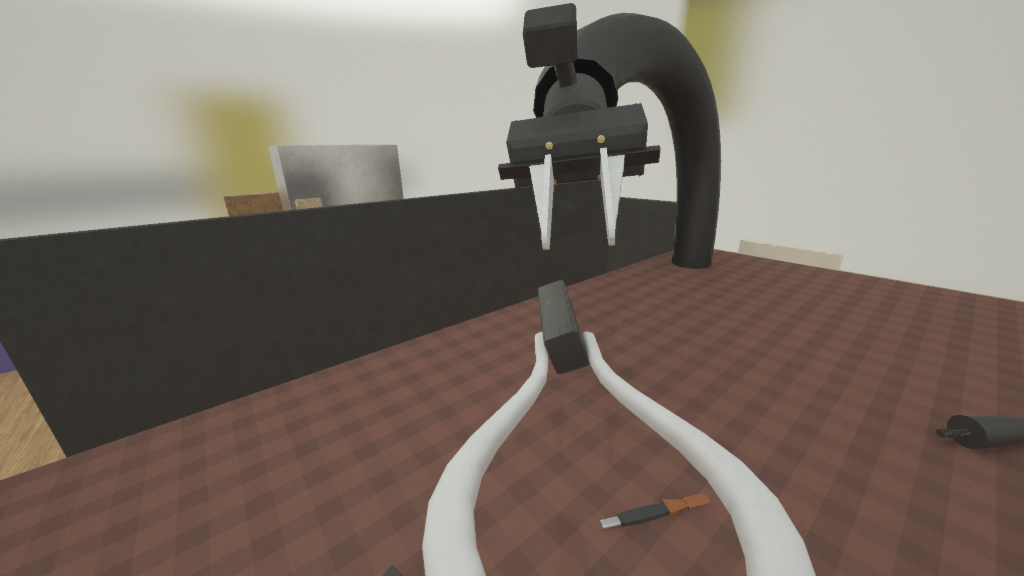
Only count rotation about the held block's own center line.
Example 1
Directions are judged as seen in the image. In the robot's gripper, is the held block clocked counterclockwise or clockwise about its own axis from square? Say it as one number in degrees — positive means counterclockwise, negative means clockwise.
21
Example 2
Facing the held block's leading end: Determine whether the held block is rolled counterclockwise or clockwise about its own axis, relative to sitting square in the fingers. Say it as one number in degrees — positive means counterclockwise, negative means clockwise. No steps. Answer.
-21
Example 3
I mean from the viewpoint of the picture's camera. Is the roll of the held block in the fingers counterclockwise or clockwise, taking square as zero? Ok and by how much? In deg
21° counterclockwise
